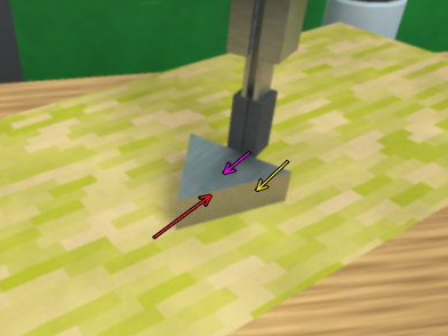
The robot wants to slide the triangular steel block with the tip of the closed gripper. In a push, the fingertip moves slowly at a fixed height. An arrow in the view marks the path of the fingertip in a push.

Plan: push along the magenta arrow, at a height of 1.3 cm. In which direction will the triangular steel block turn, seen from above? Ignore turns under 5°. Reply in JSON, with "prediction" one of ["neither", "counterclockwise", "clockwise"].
{"prediction": "neither"}
